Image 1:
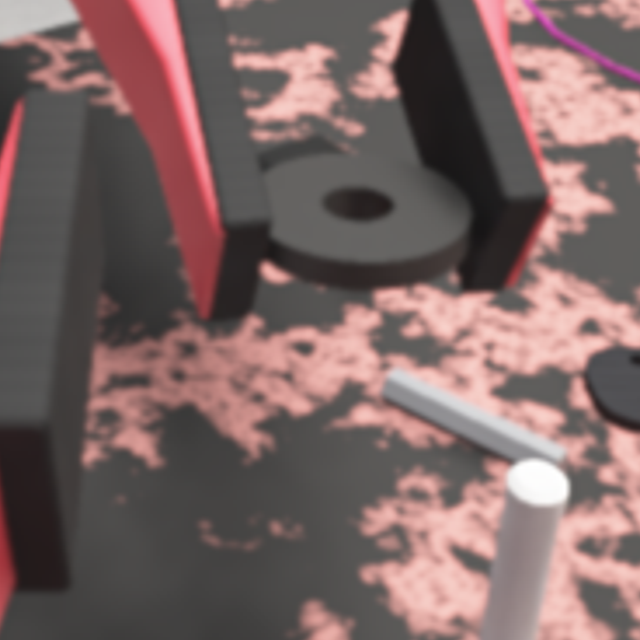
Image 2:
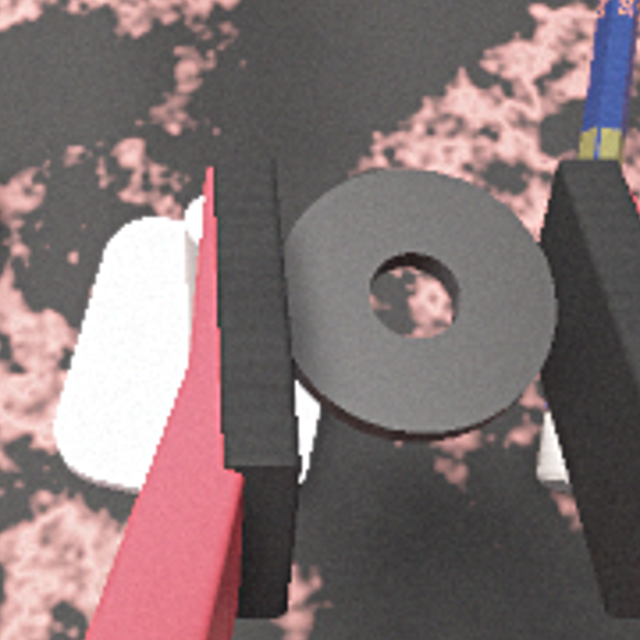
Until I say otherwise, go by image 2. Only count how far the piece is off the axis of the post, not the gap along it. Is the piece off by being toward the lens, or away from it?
Toward the lens, 17.7 mm.
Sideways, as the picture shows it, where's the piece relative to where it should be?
Too far right
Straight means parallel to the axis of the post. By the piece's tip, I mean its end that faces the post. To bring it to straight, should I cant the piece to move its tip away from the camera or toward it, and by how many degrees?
Tip toward the camera, 2°
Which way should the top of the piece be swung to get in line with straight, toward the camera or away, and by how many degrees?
Away from the camera, 2°
